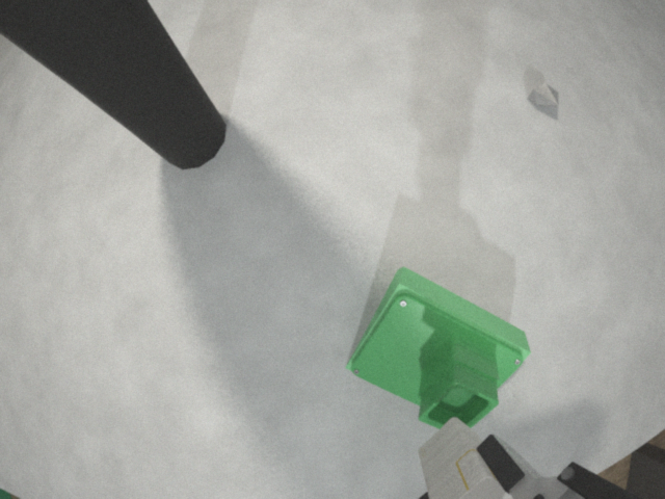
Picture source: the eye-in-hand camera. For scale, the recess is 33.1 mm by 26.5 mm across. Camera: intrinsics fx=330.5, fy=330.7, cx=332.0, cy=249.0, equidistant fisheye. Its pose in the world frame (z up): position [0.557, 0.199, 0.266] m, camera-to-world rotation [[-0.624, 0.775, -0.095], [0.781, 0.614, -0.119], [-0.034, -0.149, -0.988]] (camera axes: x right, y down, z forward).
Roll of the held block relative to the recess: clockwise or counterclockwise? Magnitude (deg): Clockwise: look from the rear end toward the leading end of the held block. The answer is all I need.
13° clockwise
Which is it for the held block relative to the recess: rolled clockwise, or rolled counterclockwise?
Clockwise
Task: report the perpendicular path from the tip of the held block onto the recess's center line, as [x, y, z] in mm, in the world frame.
[-1.3, 5.2, 0.2]
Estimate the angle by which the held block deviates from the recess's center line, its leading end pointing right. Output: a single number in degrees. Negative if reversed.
-14
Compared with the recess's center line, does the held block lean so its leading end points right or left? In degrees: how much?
14° left
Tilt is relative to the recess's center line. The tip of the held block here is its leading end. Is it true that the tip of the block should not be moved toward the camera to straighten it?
No
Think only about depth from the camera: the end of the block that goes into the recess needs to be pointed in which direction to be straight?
Toward the camera
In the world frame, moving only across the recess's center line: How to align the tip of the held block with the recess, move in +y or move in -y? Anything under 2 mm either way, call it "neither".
+y
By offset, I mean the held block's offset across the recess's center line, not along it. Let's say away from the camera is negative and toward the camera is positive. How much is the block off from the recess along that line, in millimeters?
+2.8 mm
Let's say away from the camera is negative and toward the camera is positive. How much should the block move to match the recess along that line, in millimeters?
-2.8 mm
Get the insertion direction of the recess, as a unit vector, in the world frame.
[-0.55, -0.10, -0.83]
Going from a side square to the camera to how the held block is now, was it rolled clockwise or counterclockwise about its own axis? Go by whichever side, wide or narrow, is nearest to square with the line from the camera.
Counterclockwise
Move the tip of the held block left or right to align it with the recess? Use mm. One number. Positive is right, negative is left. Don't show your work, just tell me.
4.6
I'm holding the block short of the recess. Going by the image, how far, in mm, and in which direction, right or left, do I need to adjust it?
4.6 mm, right
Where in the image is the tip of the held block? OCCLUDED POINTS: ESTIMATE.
(448, 443)
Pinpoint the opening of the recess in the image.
(457, 412)
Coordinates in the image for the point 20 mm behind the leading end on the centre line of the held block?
(456, 462)
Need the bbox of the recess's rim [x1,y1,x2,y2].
[424, 388, 492, 433]
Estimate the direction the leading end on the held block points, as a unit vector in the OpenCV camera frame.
[0.11, 0.06, 0.99]
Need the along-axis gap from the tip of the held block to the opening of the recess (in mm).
25.3
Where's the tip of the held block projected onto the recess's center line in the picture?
(456, 446)
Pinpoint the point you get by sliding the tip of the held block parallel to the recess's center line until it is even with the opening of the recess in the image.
(450, 409)
